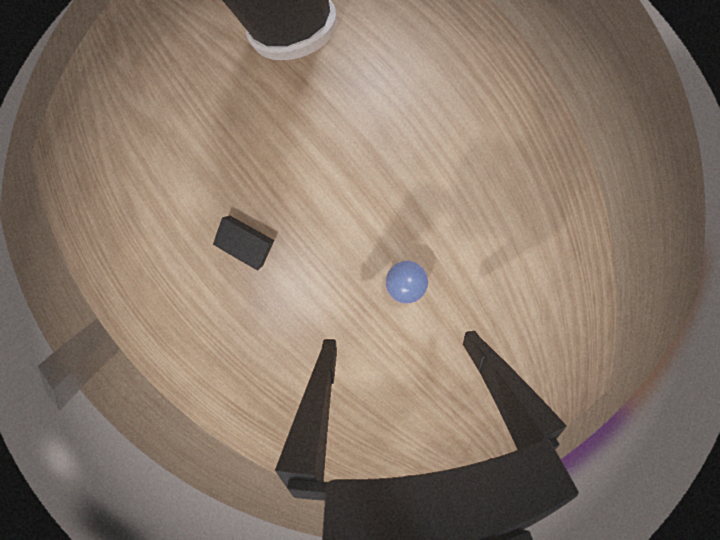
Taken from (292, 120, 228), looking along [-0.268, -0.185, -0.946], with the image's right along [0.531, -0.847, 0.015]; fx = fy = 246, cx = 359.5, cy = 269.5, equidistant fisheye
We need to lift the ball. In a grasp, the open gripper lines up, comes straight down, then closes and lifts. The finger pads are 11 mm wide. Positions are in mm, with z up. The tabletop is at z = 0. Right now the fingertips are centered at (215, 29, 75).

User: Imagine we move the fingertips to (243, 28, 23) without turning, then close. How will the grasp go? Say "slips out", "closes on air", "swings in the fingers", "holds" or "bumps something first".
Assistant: holds
